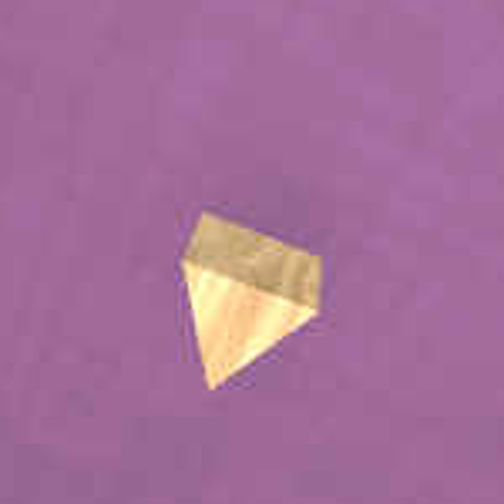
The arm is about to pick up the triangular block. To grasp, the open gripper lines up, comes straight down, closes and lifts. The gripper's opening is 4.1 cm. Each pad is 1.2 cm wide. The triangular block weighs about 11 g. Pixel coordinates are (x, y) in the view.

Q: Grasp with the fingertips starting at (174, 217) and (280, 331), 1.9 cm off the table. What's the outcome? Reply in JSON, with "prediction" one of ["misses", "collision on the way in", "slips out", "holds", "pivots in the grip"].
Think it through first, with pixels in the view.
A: Way in: clear.
The fingers overlap it by 1.4 cm from their tips.
Width at the pads: 3.0 cm
Once gripped, the pads press on it head-on.
Weight: about 11 g
Center of mass: (243, 293), 0.5 cm horizontally from the middle of where it's gripped
The pads can hold that.
Answer: {"prediction": "holds"}
